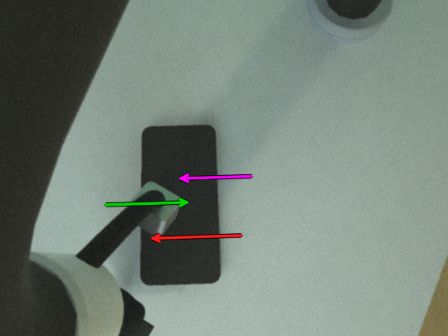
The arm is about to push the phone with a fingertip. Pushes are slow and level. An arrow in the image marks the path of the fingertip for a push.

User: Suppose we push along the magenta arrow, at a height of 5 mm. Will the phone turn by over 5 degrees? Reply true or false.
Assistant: true
